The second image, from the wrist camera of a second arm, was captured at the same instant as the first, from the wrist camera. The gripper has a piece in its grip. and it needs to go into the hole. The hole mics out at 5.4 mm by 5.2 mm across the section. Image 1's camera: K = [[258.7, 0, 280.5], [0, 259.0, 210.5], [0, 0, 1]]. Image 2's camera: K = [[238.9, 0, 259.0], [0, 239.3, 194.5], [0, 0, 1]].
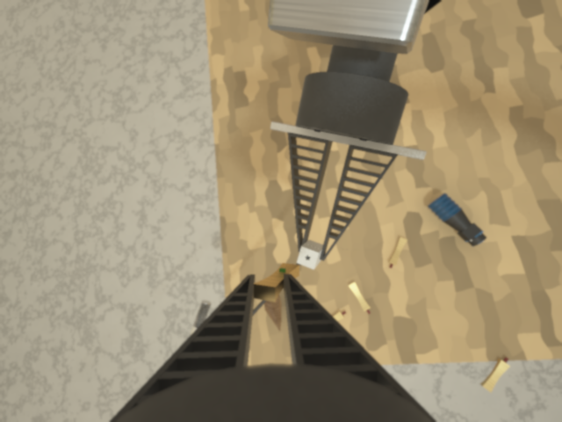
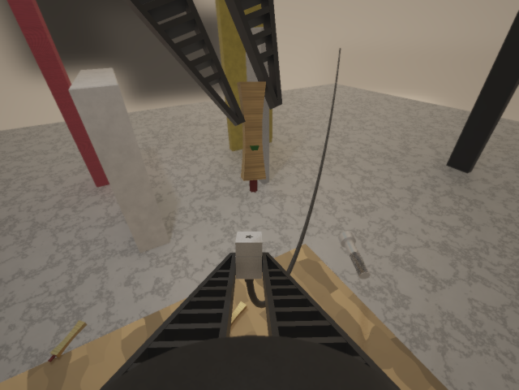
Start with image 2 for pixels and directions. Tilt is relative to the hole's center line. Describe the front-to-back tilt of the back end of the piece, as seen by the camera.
Leaning toward the camera

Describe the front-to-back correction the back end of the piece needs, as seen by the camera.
Leaning away from the camera

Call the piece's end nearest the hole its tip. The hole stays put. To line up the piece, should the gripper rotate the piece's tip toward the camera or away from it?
Rotate the tip 6° toward the camera.

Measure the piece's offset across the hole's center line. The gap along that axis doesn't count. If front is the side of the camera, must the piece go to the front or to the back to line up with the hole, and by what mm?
To the back, 1.6 mm.

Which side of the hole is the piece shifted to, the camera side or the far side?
The camera side, 1.6 mm.

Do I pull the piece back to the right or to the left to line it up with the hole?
left
